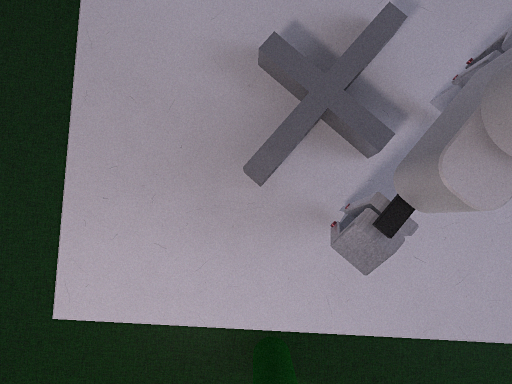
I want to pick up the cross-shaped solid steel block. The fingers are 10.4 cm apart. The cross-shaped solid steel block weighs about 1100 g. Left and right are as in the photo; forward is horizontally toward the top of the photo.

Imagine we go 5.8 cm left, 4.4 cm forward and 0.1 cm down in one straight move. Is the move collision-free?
No.
